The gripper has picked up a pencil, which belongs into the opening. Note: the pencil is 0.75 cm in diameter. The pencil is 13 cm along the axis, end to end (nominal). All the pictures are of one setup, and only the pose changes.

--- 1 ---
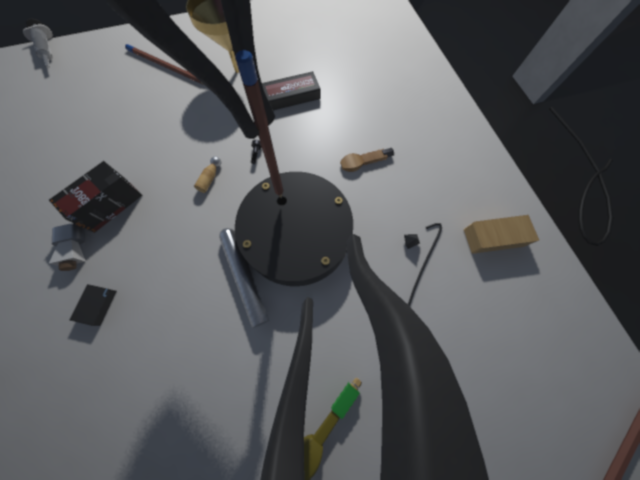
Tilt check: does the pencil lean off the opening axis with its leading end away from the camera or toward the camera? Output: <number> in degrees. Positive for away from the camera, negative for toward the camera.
0.0

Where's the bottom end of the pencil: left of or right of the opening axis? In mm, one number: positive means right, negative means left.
0.0

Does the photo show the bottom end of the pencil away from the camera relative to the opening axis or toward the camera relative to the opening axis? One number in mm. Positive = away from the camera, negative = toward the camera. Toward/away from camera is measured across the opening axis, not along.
0.0
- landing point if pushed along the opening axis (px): [281, 200]

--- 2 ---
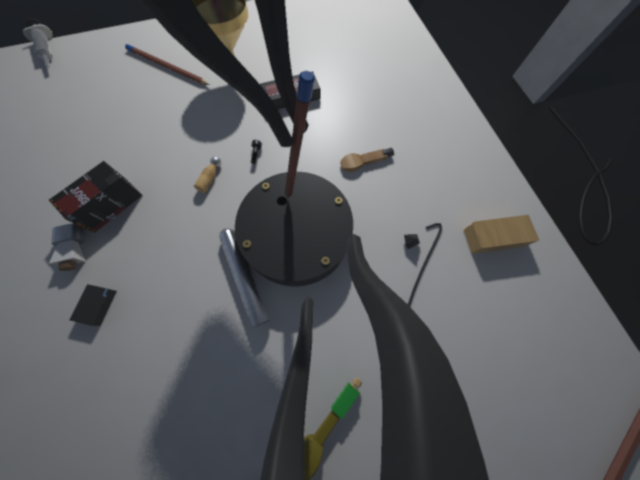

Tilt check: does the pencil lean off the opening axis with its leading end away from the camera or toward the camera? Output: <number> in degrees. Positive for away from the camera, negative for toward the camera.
4.7

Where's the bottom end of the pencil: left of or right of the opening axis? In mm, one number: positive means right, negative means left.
5.9

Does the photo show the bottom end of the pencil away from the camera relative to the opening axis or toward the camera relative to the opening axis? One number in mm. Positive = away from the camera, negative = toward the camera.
0.7
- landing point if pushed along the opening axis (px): [287, 198]
